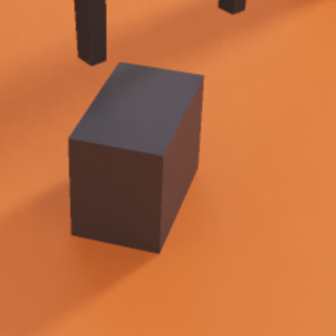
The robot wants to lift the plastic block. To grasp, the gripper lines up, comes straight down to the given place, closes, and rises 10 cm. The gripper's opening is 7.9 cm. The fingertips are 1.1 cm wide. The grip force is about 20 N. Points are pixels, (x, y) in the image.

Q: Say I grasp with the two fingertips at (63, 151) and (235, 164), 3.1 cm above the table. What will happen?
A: It's held firmly, and lifts cleanly.
